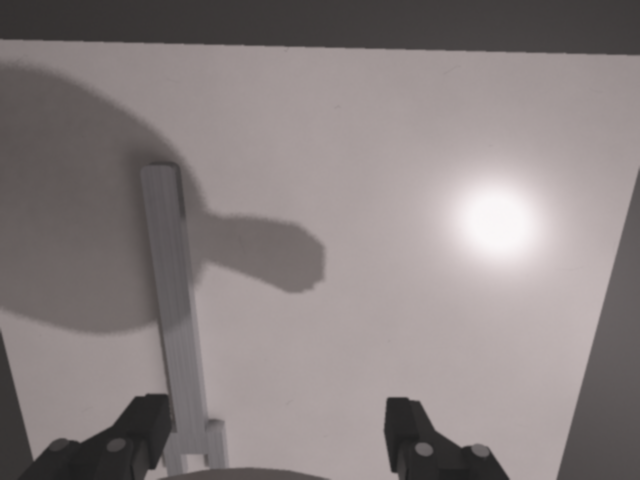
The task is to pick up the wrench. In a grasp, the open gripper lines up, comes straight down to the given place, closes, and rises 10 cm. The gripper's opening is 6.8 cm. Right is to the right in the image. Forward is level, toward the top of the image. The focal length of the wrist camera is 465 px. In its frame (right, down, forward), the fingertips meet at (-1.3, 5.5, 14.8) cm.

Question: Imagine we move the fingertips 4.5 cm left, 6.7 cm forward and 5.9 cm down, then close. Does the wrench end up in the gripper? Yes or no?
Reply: Yes

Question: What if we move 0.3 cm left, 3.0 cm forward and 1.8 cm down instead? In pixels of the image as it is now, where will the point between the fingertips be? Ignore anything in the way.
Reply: (271, 301)
